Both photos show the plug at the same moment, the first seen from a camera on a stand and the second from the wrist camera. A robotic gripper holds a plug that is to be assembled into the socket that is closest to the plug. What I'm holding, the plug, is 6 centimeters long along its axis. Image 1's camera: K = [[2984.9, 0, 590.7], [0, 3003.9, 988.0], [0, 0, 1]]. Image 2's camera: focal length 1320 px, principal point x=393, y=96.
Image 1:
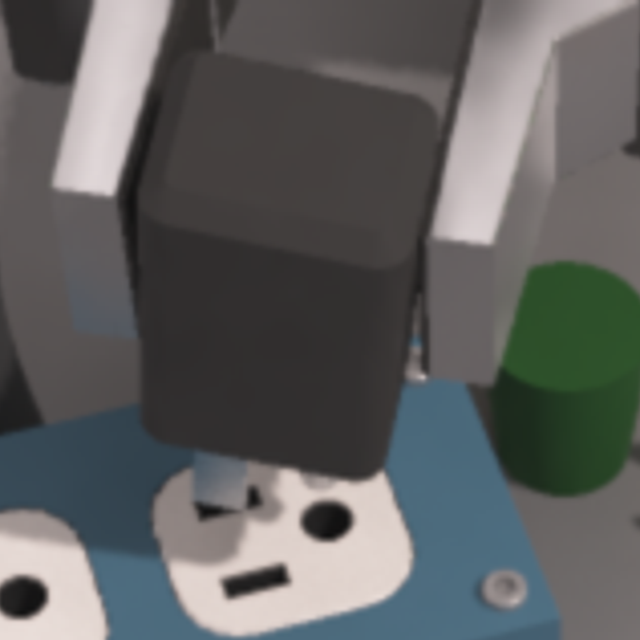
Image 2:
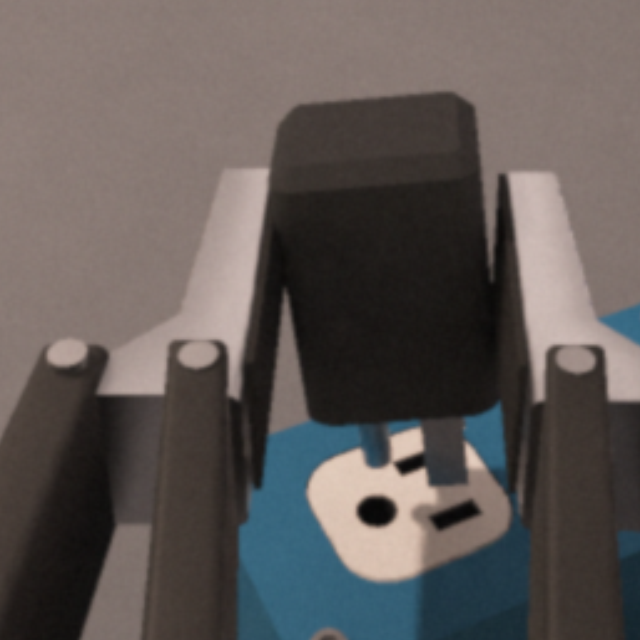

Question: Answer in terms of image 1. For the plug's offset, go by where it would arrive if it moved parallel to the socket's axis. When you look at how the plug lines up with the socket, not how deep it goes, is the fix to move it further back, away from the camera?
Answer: No
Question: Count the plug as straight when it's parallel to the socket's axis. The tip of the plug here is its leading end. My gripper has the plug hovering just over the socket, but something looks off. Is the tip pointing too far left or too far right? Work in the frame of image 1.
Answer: Too far left.
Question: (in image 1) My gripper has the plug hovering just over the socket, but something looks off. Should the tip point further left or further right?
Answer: Further right.
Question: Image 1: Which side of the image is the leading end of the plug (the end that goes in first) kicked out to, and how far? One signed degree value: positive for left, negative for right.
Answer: 5°
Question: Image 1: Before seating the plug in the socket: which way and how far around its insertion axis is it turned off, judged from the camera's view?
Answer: clockwise 27°
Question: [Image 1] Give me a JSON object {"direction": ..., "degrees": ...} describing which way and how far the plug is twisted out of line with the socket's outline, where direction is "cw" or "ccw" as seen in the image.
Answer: {"direction": "cw", "degrees": 27}
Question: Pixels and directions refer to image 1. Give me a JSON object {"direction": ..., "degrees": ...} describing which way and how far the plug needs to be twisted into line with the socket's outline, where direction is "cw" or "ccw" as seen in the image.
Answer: {"direction": "ccw", "degrees": 27}
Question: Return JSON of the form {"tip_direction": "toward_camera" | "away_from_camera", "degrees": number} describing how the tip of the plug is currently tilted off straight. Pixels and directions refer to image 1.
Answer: {"tip_direction": "away_from_camera", "degrees": 7}
